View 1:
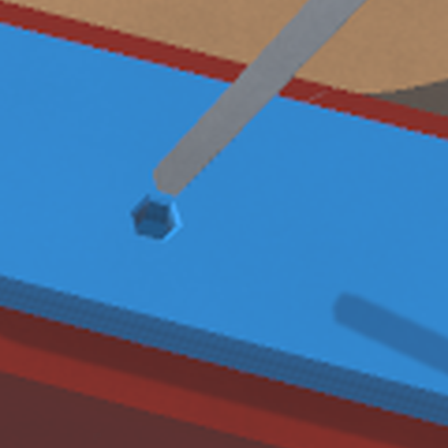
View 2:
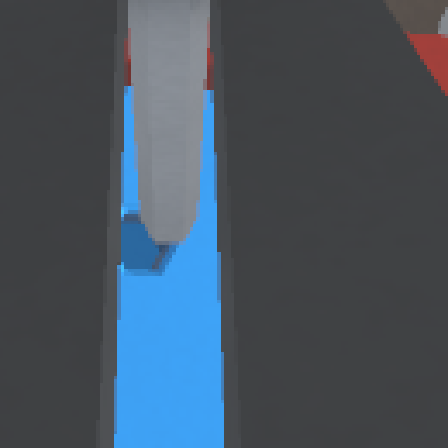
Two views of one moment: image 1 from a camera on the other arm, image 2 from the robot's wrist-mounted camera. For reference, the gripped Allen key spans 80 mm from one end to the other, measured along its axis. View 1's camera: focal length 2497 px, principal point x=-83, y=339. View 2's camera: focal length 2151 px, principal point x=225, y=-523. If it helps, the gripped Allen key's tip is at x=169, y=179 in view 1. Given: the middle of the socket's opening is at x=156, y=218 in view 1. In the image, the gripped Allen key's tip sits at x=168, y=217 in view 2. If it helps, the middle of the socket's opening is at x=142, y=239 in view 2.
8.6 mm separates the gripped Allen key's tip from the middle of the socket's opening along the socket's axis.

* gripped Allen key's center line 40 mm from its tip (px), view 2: x=168, y=46

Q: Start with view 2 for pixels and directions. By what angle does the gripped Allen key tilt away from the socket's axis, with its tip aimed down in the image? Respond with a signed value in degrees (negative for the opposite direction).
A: 0
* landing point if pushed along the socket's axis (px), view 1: x=157, y=217
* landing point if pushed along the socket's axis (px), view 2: x=141, y=241
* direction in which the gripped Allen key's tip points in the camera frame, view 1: [-0.25, 0.30, 0.92]

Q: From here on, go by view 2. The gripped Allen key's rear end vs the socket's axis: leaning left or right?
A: left

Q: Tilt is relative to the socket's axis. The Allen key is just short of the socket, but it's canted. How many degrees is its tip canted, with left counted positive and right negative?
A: -12°
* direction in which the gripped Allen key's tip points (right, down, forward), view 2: [-0.02, 0.50, 0.86]

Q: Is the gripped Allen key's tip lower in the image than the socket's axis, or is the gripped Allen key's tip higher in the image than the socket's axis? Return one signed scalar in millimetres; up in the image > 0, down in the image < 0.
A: -0.2
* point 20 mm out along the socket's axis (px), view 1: x=185, y=124
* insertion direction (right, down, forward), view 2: [-0.24, 0.48, 0.84]
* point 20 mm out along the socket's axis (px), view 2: x=212, y=177
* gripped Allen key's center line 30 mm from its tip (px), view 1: x=292, y=48
